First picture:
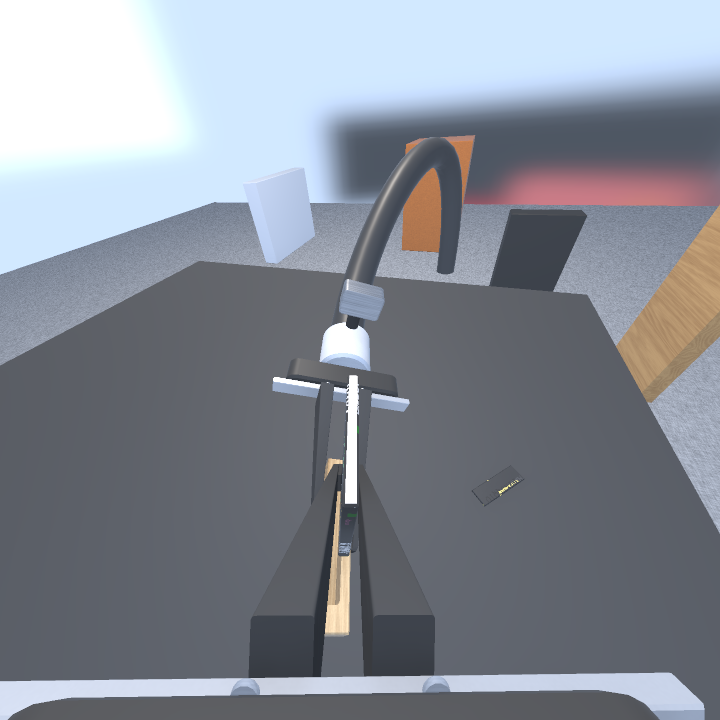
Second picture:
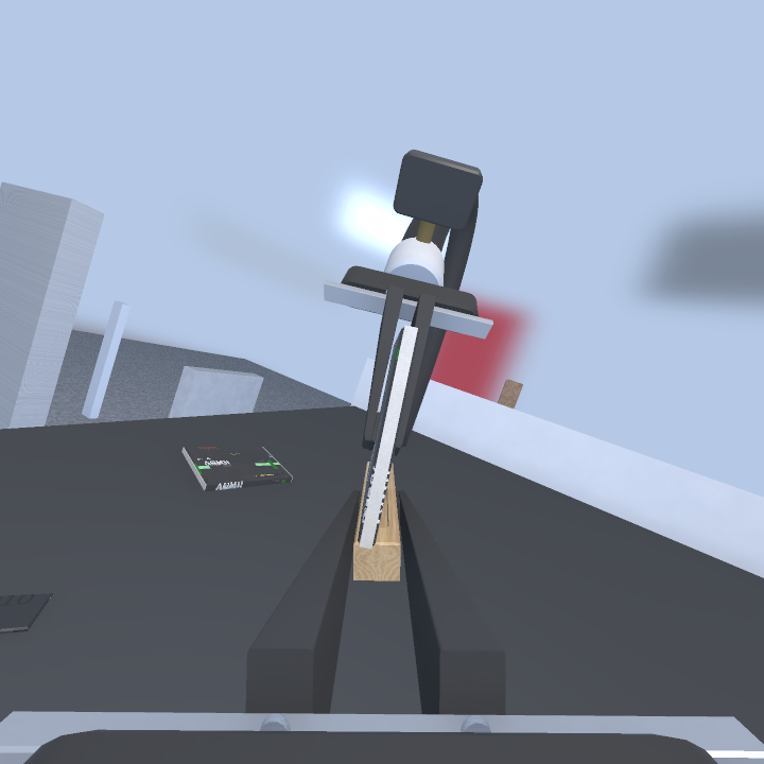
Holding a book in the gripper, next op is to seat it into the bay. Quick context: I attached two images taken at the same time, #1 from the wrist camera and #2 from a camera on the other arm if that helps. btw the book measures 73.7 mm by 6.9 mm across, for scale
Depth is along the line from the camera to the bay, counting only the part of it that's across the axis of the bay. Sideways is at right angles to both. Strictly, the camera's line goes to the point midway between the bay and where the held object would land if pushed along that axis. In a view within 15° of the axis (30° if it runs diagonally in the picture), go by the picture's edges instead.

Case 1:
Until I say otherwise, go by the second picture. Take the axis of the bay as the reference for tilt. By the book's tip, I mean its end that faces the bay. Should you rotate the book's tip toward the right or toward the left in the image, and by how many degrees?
Toward the right, 11°
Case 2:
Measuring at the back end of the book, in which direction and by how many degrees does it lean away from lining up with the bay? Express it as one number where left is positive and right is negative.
-11°
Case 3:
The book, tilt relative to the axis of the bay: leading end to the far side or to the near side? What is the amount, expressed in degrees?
Near side, 1°
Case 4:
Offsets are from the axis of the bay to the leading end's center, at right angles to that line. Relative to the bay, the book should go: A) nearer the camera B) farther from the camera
B
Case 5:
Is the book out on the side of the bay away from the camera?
No
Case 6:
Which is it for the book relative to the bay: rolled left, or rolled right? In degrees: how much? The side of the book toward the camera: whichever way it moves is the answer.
0°
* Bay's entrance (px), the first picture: (336, 528)
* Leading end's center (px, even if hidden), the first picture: (345, 494)
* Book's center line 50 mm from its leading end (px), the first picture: (349, 460)
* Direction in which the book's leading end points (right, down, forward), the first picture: [-0.08, 0.74, 0.67]
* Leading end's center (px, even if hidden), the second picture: (369, 501)
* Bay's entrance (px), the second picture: (380, 490)
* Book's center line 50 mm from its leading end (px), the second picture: (389, 405)
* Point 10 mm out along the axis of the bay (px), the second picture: (380, 473)
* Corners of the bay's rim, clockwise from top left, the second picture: (374, 467), (386, 467), (388, 527), (369, 527)
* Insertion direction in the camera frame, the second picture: [-0.01, 1.00, 0.06]
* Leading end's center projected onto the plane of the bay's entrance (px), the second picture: (369, 508)
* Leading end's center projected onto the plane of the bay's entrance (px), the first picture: (344, 496)
